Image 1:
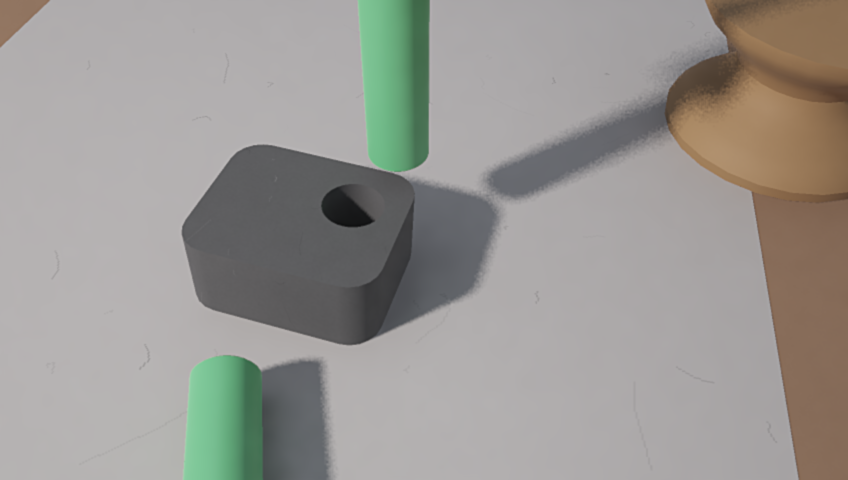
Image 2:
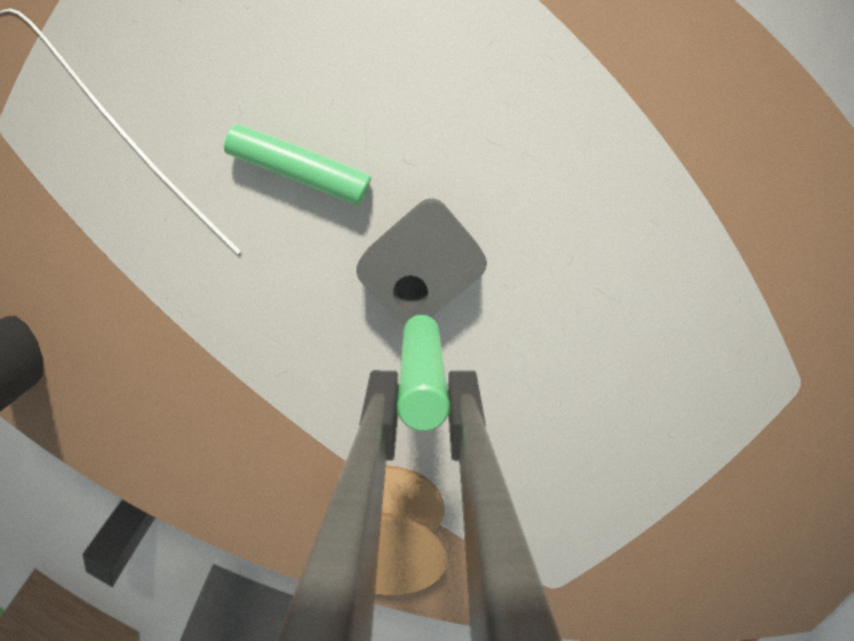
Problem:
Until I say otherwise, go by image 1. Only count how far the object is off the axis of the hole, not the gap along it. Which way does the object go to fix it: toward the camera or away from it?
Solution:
Toward the camera, 13.1 mm.
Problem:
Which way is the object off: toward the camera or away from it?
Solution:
Away from the camera, 13.1 mm.
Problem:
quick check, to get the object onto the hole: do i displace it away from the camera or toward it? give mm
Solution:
toward the camera, 13.1 mm
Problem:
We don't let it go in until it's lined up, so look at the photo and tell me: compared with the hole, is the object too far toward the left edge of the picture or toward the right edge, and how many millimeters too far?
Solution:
Toward the right edge, 11.9 mm
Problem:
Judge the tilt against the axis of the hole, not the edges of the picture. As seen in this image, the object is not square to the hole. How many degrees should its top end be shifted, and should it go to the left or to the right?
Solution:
3 degrees, to the right
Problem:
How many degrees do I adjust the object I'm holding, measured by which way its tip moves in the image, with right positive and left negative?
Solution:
-3°
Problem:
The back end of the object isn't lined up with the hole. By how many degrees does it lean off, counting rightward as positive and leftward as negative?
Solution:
-3°
